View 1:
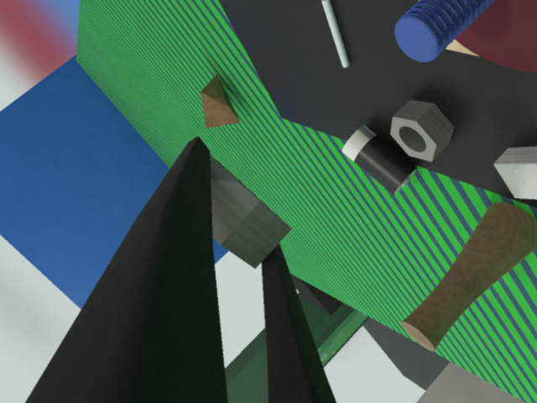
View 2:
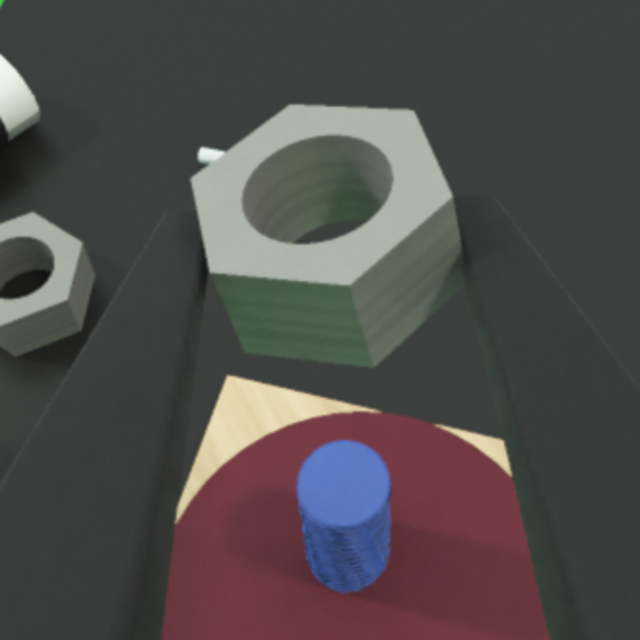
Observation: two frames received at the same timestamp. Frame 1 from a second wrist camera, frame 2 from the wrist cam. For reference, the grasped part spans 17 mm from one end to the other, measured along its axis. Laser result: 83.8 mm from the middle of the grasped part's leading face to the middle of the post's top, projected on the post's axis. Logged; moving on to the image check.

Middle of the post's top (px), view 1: (414, 40)
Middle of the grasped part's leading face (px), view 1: (250, 190)
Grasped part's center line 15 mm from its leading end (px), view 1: (218, 224)
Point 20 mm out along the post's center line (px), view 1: (378, 74)
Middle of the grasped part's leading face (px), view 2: (342, 271)
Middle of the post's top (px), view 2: (343, 482)
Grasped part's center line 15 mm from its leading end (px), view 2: (320, 197)
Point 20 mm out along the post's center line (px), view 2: (341, 442)
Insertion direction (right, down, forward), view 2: [-0.02, 0.57, 0.82]
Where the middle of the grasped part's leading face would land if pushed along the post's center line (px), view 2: (352, 490)
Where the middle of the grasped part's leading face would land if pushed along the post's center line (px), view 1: (416, 36)
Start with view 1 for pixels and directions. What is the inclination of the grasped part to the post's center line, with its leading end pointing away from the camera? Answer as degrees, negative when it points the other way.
-12.8
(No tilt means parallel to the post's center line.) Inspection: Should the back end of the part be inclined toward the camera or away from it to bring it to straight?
The back end should be inclined 12.8° toward the camera.
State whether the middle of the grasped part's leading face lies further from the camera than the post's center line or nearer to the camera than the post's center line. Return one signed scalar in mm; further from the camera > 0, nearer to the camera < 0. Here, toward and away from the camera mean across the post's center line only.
-2
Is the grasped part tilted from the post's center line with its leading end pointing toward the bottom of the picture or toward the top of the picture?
Up
